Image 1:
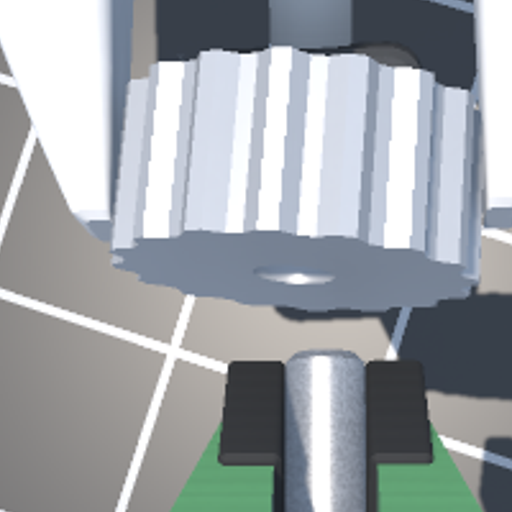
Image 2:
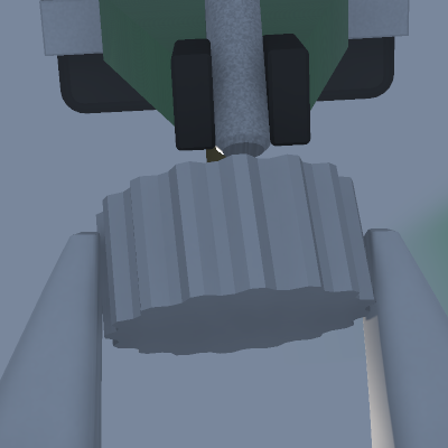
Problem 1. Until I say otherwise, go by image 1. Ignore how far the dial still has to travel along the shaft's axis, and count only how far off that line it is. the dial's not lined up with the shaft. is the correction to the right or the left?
to the right
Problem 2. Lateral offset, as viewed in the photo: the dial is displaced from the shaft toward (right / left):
Left
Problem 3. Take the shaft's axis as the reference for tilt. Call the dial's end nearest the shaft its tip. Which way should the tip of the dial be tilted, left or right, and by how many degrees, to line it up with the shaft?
Right, 4 degrees
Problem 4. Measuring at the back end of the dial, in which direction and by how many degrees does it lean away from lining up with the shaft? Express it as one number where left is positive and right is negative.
-4°
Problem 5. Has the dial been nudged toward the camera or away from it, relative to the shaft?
Toward it
